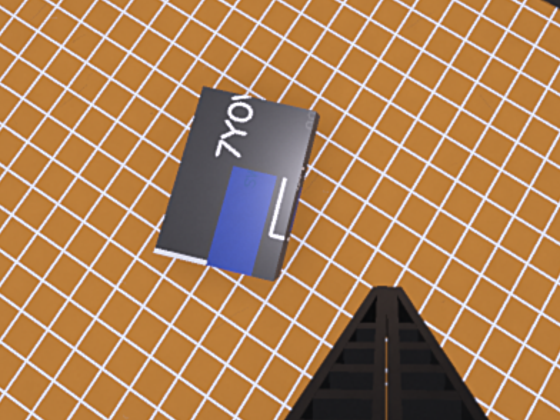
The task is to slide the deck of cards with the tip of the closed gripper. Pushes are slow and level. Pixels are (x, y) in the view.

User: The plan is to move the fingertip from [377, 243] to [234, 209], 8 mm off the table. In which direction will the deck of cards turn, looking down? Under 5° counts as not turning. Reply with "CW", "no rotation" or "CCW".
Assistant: CW
